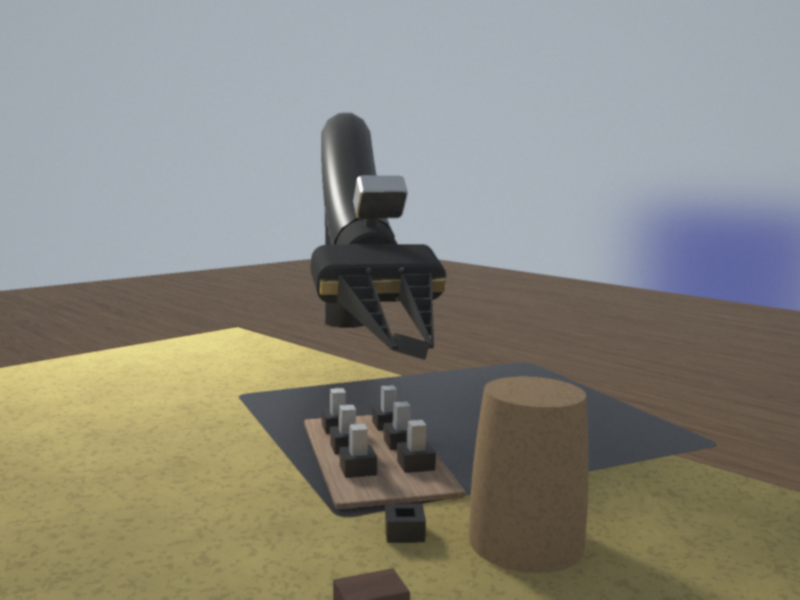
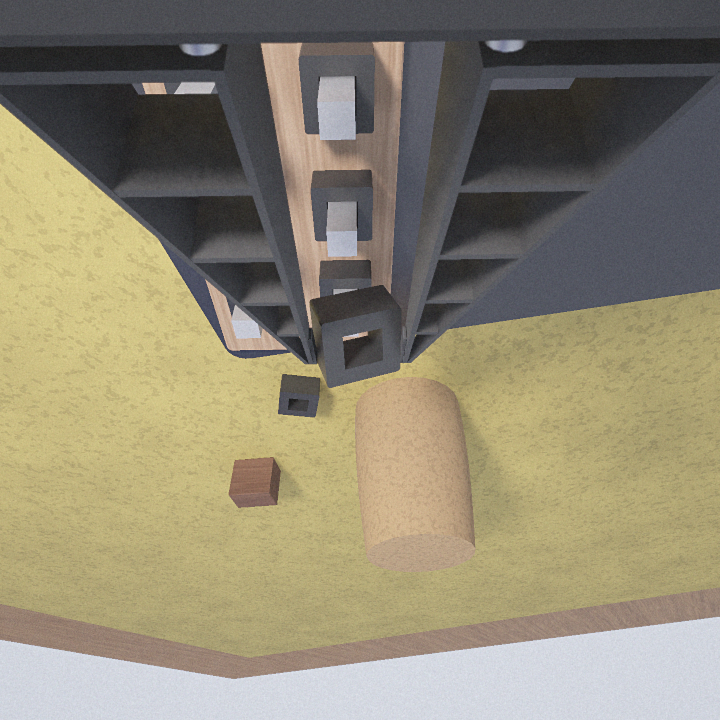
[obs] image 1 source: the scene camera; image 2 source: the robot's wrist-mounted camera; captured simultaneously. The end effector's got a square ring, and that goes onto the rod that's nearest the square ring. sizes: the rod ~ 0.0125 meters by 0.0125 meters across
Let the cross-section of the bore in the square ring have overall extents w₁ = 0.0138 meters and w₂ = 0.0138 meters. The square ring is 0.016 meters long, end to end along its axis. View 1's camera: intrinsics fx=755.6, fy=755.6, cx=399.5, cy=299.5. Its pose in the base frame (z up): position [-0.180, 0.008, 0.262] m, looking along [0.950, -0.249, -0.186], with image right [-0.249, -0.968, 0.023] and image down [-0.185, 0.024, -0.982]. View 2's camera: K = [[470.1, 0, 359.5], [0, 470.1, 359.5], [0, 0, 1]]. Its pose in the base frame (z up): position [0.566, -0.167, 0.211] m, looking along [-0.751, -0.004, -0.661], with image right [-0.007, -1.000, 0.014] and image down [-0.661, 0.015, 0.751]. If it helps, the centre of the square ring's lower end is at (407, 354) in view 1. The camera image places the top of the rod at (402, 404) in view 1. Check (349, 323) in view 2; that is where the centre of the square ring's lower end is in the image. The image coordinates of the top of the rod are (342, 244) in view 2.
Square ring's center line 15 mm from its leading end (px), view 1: (411, 338)
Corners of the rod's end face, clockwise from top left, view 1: (393, 402), (407, 401), (410, 405), (397, 406)
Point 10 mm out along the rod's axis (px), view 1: (402, 393)
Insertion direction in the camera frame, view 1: [-0.02, 0.98, 0.19]
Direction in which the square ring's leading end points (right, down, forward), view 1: [-0.28, 0.96, -0.06]
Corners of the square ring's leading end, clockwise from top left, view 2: (308, 299), (384, 283), (384, 345), (316, 361)
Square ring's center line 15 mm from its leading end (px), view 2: (362, 347)
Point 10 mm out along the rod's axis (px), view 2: (341, 258)
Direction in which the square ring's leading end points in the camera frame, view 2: [-0.32, -0.59, 0.74]
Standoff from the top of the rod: 46 mm
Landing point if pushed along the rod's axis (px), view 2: (349, 248)
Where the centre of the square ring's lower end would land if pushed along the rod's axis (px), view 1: (405, 404)
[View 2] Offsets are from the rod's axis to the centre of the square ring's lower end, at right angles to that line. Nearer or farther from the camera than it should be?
farther
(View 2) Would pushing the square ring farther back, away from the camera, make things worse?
Yes
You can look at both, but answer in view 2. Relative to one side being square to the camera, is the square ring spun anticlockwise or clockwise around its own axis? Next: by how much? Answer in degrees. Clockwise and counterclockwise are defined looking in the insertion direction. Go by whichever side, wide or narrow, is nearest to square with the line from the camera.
Clockwise, 21°
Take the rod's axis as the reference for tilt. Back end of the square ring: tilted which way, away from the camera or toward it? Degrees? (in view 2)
Toward the camera, 11°
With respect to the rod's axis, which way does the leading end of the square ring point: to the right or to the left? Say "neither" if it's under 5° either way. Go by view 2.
Left
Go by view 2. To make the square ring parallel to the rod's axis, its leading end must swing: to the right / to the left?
Right
